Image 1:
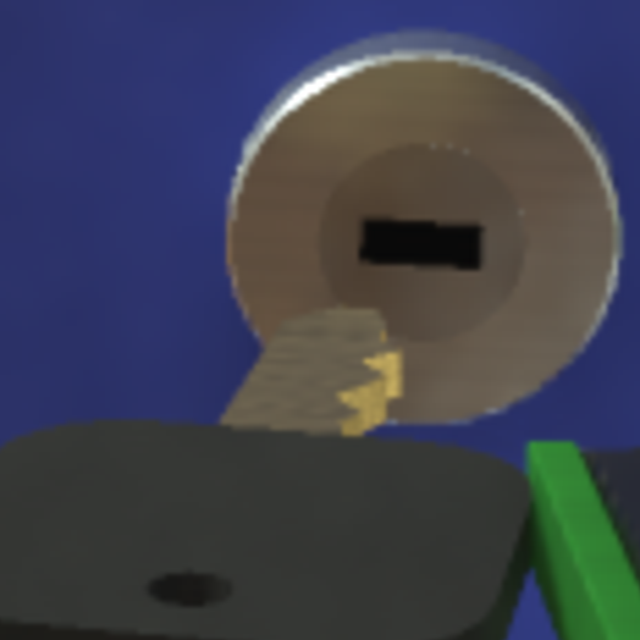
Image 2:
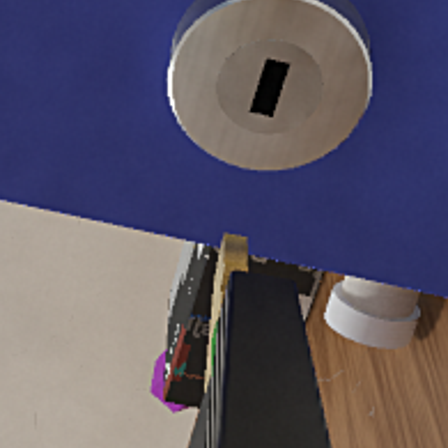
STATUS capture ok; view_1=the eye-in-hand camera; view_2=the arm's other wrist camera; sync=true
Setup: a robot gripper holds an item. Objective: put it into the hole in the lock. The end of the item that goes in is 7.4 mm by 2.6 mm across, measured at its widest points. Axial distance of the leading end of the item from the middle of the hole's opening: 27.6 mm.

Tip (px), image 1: (357, 330)
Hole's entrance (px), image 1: (421, 243)
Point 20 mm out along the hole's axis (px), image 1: (415, 341)
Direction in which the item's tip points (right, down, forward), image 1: [0.27, -0.29, 0.92]
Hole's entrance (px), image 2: (269, 88)
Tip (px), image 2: (233, 241)
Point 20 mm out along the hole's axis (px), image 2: (267, 183)
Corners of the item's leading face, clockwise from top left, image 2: (224, 232), (247, 237), (242, 250), (220, 246)
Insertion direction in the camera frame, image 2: [0.07, -0.74, 0.67]
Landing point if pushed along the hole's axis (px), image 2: (239, 105)
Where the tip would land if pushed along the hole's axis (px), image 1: (372, 196)

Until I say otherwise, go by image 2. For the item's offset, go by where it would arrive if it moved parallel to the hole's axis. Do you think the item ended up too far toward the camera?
No

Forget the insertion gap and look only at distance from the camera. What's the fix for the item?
Move it toward the camera.

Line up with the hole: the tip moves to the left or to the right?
Right

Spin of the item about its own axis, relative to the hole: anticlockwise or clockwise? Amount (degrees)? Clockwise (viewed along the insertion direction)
Anticlockwise, 3°

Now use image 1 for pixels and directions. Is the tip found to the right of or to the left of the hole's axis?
Left

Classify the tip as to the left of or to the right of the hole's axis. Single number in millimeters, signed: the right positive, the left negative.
-3.4

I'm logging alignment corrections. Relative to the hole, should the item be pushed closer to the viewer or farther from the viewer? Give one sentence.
It should be pushed farther from the viewer.

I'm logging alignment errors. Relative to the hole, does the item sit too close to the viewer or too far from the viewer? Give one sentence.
It sits too close to the viewer.
